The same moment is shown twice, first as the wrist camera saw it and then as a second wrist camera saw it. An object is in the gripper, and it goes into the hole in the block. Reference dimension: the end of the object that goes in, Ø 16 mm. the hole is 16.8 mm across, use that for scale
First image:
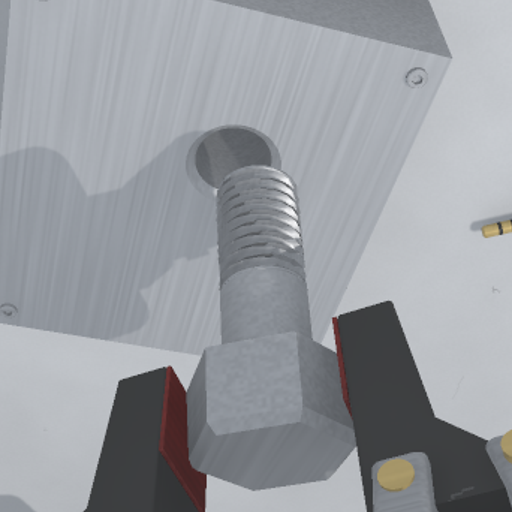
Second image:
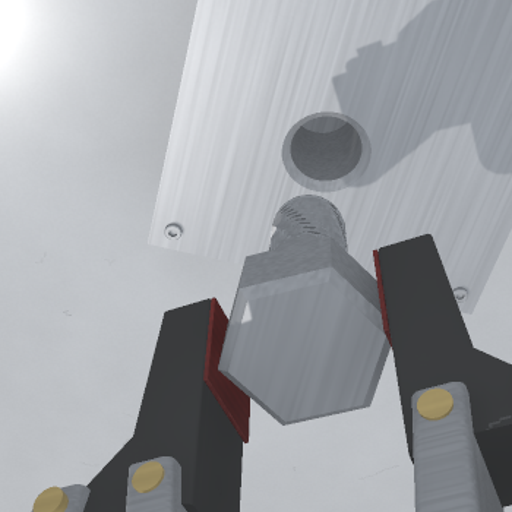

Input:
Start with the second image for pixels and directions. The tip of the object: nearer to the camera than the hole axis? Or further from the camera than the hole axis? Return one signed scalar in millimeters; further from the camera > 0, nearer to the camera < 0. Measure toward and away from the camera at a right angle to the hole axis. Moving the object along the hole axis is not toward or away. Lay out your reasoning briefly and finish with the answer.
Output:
The second image: tip at (308, 227), hole at (326, 153)
The first image: tip at (256, 191), hole at (233, 166)
Let g be the gap along the axis, d the offset away from the second image's camera, and s the offset to the right in the second image
s ≈ -4.8 mm
In the second image it looks 15.8 mm out along the axis: 0.44 g + 0.9 d + 0.02 s = 15.8
In the first image it looks 5.0 mm out along the axis: 0.57 g - 0.82 d + 0.05 s = 5.0
Solving: g = 20.3 mm, d = 7.7 mm
Answer: 7.7

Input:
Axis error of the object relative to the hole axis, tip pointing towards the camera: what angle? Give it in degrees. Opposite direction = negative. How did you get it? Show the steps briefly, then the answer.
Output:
Tip at (308, 227)
50 mm back along its center line: (306, 335)
If it were straight, that would be at (313, 385)
The difference has a component of 46.4 px nearer to the camera
At about 4.75 px/mm, that's 46.4 / 4.75 = 9.8 mm
Its back end leans asin(9.8 / 50) = 11° that way, so its tip points further from the camera
Answer: -11

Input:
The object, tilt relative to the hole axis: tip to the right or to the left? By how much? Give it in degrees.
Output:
right, 1°

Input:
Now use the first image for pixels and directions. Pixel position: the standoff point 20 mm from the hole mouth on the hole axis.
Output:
(234, 223)

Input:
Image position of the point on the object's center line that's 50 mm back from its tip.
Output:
(272, 423)

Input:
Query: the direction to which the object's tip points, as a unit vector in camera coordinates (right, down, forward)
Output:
[-0.05, -0.81, 0.59]

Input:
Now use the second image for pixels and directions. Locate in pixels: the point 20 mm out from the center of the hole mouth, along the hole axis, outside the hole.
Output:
(329, 195)

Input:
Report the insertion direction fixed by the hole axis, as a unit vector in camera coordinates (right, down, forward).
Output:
[0.00, -0.51, 0.86]

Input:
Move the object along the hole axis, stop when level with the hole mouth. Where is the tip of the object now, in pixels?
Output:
(307, 183)

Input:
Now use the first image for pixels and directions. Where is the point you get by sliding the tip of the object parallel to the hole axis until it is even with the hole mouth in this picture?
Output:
(253, 134)

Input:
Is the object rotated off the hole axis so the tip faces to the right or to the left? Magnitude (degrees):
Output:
left, 1°

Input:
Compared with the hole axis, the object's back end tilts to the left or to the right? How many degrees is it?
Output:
right, 1°
